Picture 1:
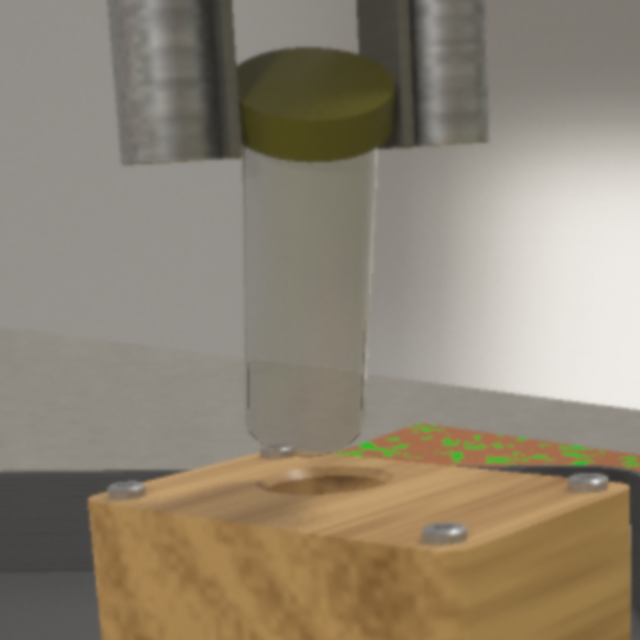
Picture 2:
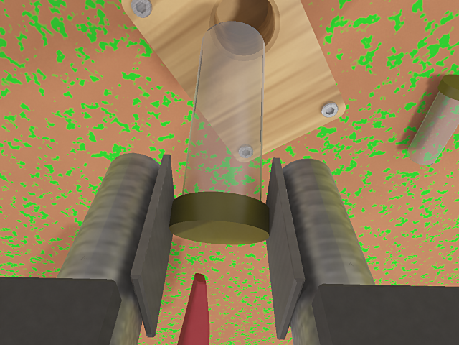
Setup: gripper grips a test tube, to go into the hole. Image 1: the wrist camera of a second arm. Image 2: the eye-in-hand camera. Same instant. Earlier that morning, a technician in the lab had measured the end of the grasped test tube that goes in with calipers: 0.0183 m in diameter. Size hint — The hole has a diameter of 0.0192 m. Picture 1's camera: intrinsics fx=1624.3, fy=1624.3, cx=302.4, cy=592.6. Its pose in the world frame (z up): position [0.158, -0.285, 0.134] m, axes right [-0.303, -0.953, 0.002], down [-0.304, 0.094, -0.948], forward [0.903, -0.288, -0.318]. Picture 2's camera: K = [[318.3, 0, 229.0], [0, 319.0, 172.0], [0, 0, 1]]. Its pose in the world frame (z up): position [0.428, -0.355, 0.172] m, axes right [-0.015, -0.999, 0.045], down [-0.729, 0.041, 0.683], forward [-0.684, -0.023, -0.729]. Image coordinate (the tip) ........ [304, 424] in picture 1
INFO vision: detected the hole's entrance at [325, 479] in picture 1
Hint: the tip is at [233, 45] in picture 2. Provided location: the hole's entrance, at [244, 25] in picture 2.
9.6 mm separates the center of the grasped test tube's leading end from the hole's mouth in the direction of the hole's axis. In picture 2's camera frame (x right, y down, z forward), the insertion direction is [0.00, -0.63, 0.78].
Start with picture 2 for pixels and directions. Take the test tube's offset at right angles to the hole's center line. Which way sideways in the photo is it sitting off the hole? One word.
left

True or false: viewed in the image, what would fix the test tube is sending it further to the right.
True

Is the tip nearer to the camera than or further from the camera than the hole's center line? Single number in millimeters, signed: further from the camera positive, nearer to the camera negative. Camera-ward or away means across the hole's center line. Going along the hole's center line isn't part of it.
+2

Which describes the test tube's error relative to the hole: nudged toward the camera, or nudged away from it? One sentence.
It's nudged away from the camera.

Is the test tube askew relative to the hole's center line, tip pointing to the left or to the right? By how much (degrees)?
6.3° right

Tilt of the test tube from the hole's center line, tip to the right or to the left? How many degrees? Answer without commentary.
6.3° right

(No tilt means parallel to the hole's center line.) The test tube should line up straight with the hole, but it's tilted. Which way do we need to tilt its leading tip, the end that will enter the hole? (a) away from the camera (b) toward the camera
a

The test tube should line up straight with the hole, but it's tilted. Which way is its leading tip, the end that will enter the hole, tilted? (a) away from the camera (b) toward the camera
b
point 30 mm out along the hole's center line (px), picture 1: [314, 287]
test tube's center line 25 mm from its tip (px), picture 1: [307, 283]
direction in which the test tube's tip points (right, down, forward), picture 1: [-0.02, 0.74, 0.67]
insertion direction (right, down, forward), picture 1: [0.06, 0.96, 0.27]
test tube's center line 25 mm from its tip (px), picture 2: [227, 117]
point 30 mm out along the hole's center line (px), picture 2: [249, 60]
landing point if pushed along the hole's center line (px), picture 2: [232, 35]
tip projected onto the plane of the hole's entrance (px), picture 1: [308, 485]
